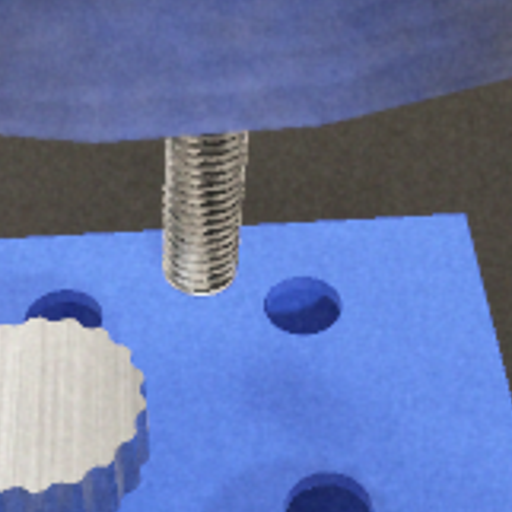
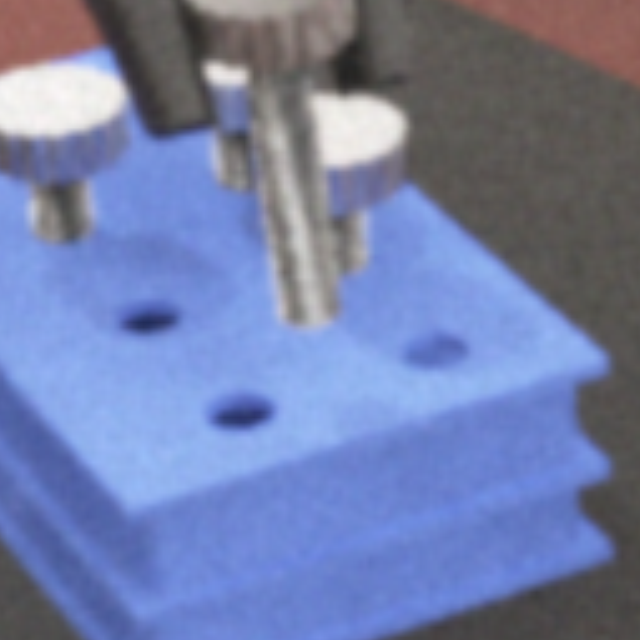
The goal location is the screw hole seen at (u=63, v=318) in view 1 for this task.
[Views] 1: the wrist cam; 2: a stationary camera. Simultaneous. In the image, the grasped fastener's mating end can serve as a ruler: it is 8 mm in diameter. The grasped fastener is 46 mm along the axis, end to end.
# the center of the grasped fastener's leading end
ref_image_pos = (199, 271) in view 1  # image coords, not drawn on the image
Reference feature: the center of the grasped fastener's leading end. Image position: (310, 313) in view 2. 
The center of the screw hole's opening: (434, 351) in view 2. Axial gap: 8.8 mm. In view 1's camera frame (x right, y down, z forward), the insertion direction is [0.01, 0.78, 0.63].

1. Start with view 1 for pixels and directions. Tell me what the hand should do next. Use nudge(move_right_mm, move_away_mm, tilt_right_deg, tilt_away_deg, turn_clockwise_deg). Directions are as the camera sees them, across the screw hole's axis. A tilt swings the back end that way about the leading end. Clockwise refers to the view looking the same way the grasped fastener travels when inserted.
nudge(-14.8, 3.3, -4, 0, 0)

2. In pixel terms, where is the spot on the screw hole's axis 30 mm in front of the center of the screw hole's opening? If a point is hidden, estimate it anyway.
(36, 108)

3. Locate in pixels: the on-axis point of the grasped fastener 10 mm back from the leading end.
(203, 200)

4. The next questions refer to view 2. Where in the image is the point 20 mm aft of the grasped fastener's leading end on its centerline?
(291, 172)

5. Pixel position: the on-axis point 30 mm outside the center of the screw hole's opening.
(423, 135)

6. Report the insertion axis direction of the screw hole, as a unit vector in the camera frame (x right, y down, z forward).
[0.03, 0.86, 0.50]

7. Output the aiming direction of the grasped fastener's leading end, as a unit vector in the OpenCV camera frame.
[0.08, 0.84, 0.54]

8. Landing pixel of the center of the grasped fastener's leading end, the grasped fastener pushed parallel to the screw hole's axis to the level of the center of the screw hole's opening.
(314, 376)

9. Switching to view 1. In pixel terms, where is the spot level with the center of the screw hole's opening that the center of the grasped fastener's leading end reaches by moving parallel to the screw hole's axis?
(202, 328)
